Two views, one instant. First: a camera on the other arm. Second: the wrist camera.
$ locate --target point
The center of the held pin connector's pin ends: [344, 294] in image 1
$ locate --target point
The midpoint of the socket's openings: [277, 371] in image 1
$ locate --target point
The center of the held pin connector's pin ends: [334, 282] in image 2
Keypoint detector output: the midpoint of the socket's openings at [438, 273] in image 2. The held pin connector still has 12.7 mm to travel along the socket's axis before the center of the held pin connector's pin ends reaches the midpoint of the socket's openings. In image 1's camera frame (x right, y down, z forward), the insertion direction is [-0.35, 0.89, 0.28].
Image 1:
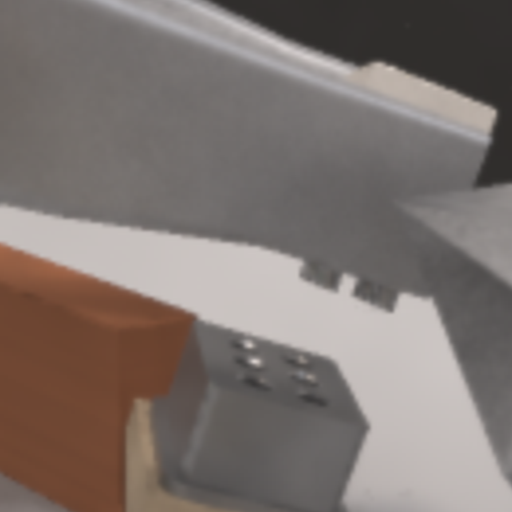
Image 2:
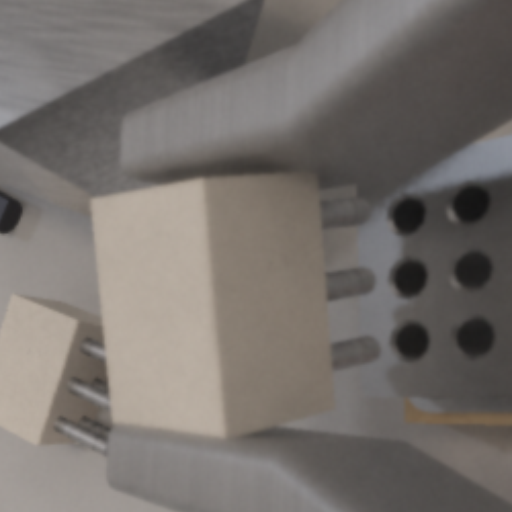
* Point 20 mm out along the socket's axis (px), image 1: [326, 235]
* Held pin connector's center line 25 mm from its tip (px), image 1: [406, 120]
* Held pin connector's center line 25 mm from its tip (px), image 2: [180, 307]
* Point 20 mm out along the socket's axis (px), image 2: [335, 258]
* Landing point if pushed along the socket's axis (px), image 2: [397, 289]
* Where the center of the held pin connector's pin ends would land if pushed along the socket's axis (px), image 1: [313, 378]

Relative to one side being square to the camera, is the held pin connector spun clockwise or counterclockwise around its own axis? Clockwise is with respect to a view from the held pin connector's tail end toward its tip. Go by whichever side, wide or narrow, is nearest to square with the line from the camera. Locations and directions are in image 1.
Counterclockwise

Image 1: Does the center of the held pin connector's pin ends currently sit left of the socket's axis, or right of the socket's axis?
Right

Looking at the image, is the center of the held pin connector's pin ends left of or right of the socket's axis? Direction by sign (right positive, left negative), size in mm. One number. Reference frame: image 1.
5.0

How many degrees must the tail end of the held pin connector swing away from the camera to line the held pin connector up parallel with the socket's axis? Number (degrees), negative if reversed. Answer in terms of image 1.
-11

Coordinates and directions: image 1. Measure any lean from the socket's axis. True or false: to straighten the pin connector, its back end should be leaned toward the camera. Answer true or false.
true

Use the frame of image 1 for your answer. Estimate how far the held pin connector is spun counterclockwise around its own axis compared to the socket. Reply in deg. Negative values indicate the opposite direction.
-4

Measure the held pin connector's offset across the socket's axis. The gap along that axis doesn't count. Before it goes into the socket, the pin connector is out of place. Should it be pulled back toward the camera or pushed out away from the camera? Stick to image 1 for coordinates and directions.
Pulled back
